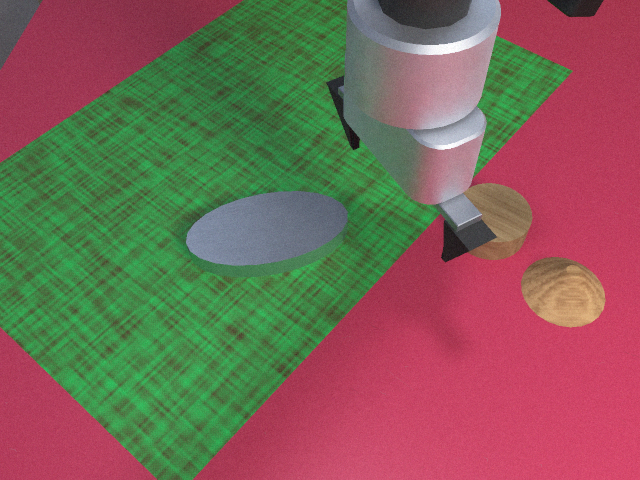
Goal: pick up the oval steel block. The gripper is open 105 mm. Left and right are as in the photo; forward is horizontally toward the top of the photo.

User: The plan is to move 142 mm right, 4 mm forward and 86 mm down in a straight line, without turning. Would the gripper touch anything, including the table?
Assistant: Yes.
